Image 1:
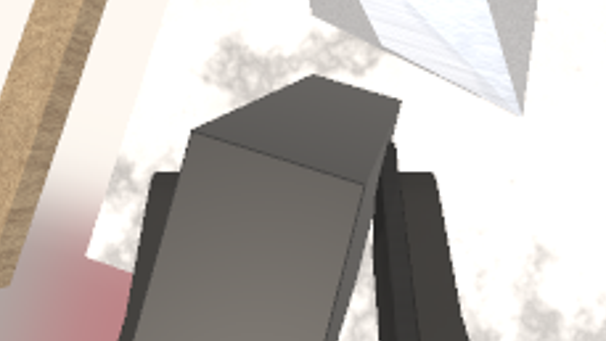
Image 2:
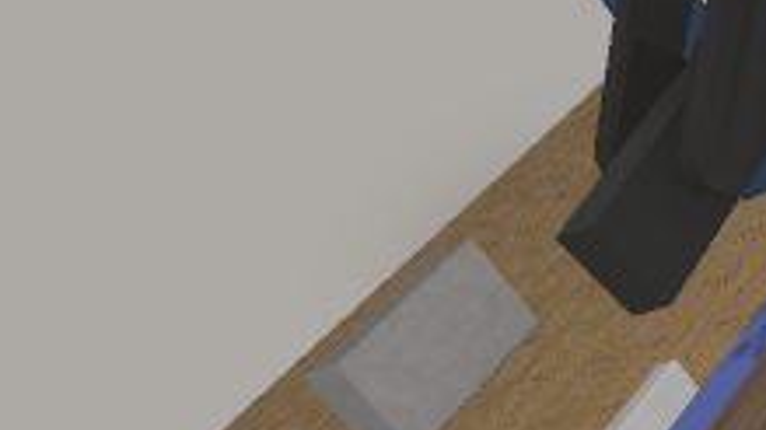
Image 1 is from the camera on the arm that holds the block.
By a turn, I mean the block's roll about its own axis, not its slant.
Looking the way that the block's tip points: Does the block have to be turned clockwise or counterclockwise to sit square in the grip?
counterclockwise
